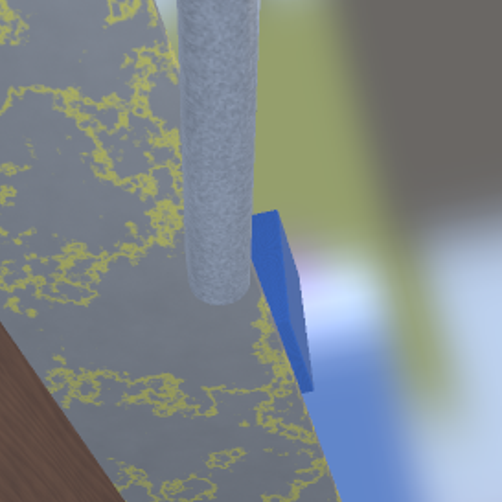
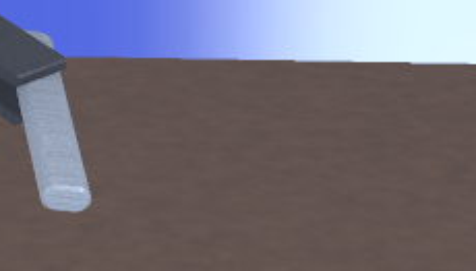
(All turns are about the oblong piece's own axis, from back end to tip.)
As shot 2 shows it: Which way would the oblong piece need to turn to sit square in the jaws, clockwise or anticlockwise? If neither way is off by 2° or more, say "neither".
anticlockwise
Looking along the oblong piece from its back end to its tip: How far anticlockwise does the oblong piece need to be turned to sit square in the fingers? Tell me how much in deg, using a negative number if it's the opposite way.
-8
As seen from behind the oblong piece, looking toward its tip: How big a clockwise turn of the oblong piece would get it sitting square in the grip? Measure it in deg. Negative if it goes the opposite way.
+8
